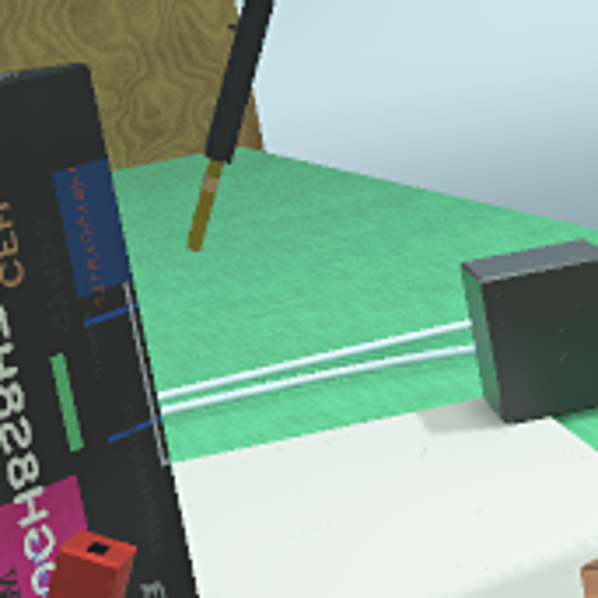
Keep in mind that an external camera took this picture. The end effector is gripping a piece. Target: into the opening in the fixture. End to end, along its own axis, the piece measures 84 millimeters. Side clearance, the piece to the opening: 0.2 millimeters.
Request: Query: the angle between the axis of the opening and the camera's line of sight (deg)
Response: 70.7°
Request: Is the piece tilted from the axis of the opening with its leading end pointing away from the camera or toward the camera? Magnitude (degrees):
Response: 0.0°
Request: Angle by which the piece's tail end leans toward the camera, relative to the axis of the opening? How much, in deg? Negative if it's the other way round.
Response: 0.0
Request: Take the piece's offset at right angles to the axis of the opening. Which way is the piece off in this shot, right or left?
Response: It's off to the right.
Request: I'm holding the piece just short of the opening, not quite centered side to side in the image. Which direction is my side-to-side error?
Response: Rightward.
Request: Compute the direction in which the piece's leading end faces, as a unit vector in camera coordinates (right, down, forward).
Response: [-0.29, 0.93, 0.23]
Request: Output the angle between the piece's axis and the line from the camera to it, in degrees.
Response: 77.3°
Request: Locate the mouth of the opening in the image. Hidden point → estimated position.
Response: [98, 548]
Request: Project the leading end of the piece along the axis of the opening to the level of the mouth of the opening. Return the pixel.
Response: [114, 540]
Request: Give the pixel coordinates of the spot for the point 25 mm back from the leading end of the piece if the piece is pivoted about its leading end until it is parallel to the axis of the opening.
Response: [248, 43]
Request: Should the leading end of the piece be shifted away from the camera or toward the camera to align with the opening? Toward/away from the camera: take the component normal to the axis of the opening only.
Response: toward
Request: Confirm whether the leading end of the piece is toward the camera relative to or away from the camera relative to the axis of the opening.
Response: away
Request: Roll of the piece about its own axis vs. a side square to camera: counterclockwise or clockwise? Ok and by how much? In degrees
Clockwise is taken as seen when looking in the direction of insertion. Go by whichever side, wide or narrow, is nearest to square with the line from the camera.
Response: Can't tell exactly from this view: somewhere between 6.0° clockwise and 47.0° counterclockwise. I'd look again from closer, or from another side.
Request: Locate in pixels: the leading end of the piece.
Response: [193, 247]
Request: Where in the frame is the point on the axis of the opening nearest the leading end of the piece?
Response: [177, 252]
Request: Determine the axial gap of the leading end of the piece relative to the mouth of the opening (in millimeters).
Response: 37 mm
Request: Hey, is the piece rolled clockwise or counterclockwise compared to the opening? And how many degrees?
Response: Hard to tell from this view: probably between 2.0° clockwise and 51.0° counterclockwise. I'd look again from closer, or from another side.
